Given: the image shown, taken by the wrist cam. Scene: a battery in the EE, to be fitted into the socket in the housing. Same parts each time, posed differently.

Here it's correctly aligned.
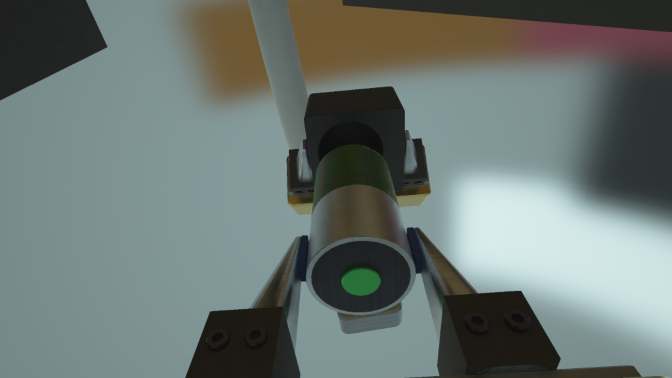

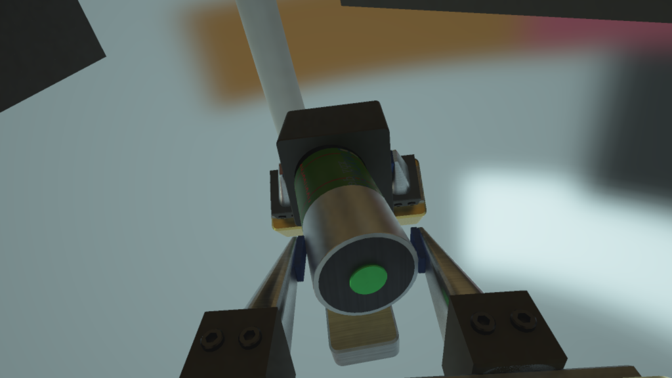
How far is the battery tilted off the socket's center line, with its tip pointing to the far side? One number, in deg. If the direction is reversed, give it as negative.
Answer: 2
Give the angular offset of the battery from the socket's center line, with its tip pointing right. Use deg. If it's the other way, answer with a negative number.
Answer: -11
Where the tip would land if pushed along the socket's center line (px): x=331, y=178

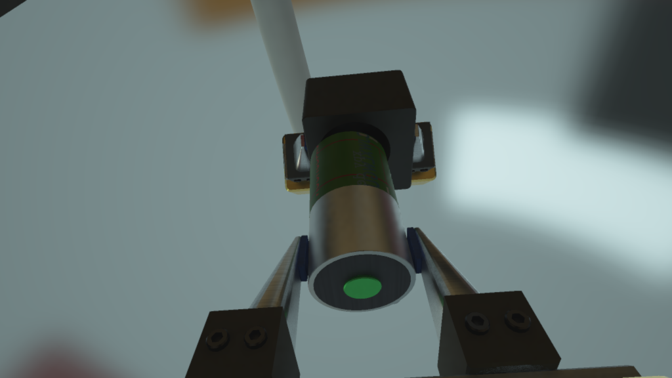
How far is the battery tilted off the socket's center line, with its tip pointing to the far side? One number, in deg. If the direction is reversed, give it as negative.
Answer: 1
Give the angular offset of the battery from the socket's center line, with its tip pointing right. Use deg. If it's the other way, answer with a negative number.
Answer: -2
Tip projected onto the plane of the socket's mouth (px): x=347, y=148

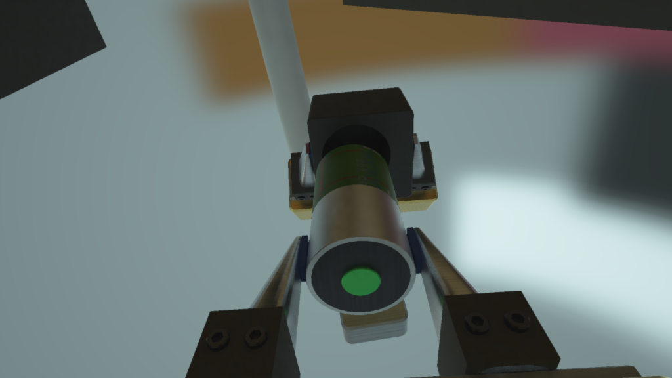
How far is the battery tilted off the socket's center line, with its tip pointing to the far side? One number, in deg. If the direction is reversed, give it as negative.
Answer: 0
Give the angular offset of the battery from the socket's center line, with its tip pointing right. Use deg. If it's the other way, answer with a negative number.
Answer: 0
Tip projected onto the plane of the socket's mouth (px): x=351, y=160
